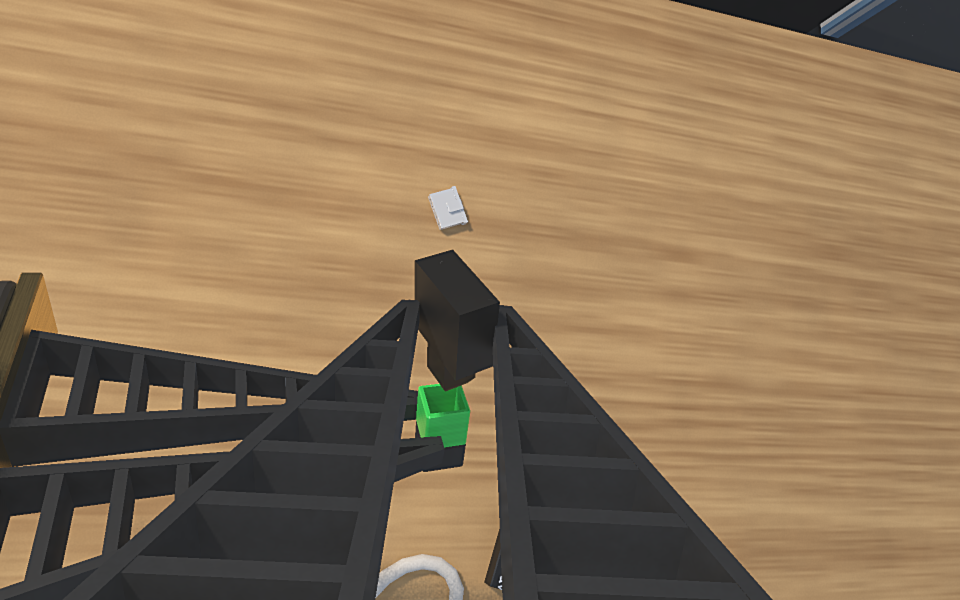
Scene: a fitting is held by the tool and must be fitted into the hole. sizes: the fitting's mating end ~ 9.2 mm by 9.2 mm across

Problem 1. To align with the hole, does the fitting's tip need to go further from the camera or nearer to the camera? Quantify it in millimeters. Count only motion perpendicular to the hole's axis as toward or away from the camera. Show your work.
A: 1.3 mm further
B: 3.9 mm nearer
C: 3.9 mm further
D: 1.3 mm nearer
Tip at [450, 378], hole at [444, 398]
Gap along the axis ≈ 11.4 mm
Pushed straight in, it lands at [447, 409]
Its miss has a component of 10.4 px nearer to the camera
Scale that way ≈ 2.69 px/mm
Offset = 10.4 / 2.69 = 3.9 mm
So: C
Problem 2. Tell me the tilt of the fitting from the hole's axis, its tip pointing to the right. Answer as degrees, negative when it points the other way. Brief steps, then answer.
Tip at [450, 378]
30 mm back along its center line: [455, 289]
If it were straight, that would be at [460, 287]
The difference has a component of 4.6 px to the left
At about 4.29 px/mm, that's 4.6 / 4.29 = 1.1 mm
Its back end leans asin(1.1 / 30) = 2° that way, so its tip points to the right
So: +2
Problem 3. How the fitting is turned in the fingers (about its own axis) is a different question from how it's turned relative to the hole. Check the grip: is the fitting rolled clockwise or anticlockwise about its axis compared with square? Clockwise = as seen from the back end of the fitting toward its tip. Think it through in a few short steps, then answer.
Across its tip, its midline runs from [439, 383] to [461, 374]
Square in the fingers, that would run from [437, 378] to [463, 379]
So it's rolled about 31° anticlockwise
So: Anticlockwise
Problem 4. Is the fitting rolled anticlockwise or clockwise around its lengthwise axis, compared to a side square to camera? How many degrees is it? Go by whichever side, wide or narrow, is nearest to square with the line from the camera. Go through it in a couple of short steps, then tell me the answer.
Across its tip, its midline runs from [439, 383] to [461, 374]
Square to the camera, that would run from [437, 378] to [463, 379]
So it's rolled about 31° anticlockwise
So: Anticlockwise, 31 degrees
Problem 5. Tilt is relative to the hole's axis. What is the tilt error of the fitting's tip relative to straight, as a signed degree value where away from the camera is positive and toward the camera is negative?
+2°
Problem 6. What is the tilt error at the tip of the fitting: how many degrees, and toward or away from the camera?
2° away from the camera
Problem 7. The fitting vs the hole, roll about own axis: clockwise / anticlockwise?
Anticlockwise
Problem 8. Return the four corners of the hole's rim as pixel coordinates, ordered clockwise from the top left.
[423, 387], [457, 383], [465, 409], [430, 413]
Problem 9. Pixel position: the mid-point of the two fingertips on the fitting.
[456, 313]
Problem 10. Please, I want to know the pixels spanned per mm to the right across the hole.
3.6
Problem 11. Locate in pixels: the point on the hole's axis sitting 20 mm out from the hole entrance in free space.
[449, 343]
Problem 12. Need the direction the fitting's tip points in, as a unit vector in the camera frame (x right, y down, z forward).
[-0.07, 0.76, 0.64]
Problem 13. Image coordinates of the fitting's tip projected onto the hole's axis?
[447, 368]
